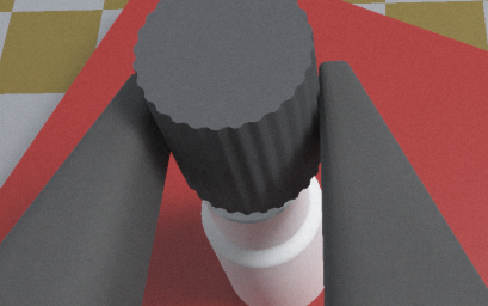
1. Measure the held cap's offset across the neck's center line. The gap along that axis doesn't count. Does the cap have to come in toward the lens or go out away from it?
out

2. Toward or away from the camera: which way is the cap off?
Toward the camera

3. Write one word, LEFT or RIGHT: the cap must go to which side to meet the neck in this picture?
LEFT

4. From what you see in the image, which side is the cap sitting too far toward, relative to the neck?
The right
